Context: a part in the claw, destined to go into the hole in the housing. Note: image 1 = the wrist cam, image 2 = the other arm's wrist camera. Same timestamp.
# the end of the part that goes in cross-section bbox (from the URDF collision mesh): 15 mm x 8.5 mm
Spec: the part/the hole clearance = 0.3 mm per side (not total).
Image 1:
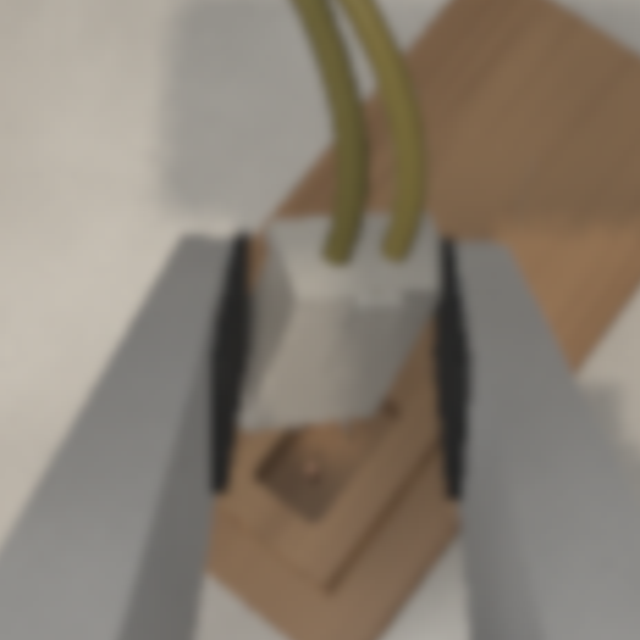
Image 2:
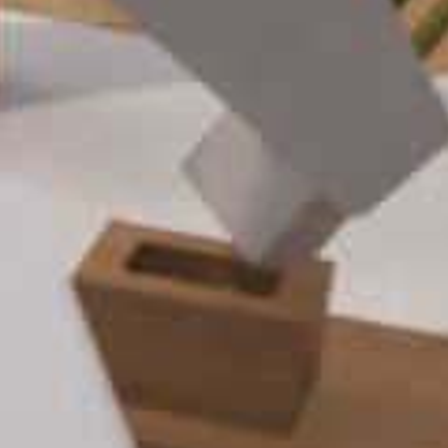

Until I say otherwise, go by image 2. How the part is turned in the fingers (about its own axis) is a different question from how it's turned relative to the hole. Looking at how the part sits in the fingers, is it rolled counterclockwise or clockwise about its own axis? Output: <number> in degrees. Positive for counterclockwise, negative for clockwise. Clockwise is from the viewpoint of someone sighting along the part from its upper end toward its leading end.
+19.7
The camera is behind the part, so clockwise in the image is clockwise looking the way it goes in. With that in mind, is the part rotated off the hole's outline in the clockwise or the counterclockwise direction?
It's rotated off in the clockwise direction.
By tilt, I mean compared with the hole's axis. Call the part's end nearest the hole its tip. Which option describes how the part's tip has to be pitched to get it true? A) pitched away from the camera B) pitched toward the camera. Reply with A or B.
B
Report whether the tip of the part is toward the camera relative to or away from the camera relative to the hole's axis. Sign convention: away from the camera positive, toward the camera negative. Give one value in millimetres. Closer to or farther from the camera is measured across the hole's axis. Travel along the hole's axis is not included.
+5
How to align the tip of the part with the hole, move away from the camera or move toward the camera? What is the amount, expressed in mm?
5 mm toward
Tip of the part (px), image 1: x=299, y=390
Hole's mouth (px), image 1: x=327, y=443
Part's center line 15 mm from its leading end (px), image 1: x=341, y=304
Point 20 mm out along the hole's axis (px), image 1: x=312, y=401
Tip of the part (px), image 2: x=240, y=219
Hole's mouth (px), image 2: x=204, y=269
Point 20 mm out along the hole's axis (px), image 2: x=229, y=83
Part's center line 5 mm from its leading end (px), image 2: x=268, y=184
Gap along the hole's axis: 4 mm
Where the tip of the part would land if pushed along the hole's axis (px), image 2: x=235, y=255
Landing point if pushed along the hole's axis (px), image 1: x=302, y=398
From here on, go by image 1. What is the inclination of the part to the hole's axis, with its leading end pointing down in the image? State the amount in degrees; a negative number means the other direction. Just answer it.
+20.5
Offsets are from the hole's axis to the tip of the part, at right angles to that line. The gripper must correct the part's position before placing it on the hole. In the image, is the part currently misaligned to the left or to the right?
To the left
